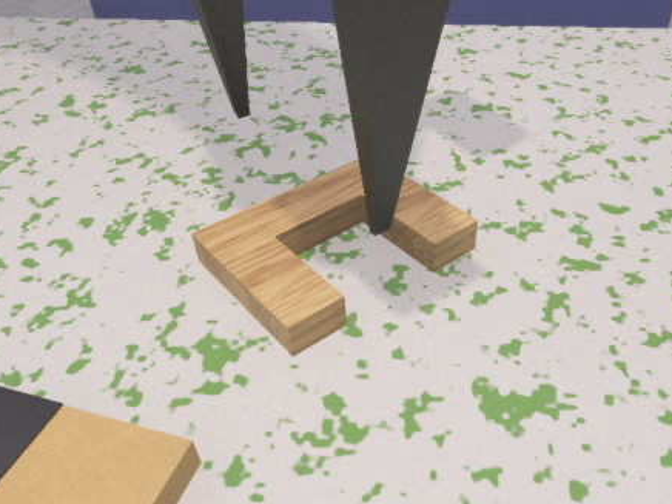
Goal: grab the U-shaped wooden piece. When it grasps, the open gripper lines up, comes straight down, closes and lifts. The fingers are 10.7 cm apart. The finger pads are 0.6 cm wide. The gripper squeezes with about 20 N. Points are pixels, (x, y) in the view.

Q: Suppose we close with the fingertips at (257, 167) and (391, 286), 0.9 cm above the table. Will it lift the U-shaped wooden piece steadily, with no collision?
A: Yes
